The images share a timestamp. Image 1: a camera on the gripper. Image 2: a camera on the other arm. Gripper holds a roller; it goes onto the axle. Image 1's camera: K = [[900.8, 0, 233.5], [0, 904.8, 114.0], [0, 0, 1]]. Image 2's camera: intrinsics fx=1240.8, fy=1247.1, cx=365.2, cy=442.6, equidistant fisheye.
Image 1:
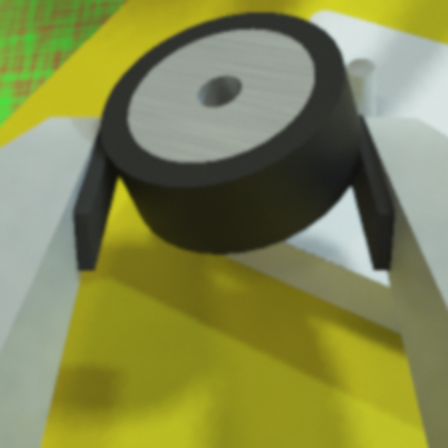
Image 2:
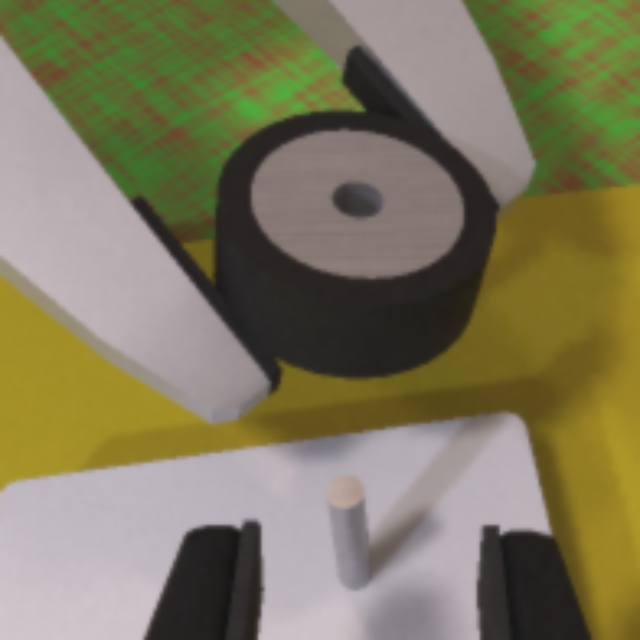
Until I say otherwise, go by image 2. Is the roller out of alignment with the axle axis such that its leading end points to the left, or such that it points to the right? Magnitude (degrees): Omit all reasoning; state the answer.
Left, 10°
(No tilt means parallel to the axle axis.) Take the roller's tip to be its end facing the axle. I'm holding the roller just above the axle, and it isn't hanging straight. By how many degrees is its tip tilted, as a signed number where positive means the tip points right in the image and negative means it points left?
-10°
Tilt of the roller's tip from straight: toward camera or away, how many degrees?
Toward, 3°
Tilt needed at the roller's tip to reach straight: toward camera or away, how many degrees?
Away, 3°
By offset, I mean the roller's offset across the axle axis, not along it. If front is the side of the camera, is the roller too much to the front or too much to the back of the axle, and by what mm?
Too much to the back, 31.6 mm.
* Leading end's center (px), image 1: [247, 162]
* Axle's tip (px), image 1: [360, 67]
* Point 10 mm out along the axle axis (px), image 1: [360, 23]
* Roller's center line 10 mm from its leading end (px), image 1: [229, 116]
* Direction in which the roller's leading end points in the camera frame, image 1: [0.28, 0.72, 0.64]
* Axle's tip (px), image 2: [344, 491]
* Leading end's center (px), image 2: [345, 278]
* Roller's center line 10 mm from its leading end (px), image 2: [353, 227]
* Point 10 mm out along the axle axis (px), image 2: [339, 450]
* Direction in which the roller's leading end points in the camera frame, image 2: [-0.12, 0.58, 0.80]
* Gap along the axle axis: 4.4 mm
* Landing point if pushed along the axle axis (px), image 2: [347, 297]
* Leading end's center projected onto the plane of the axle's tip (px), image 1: [250, 181]
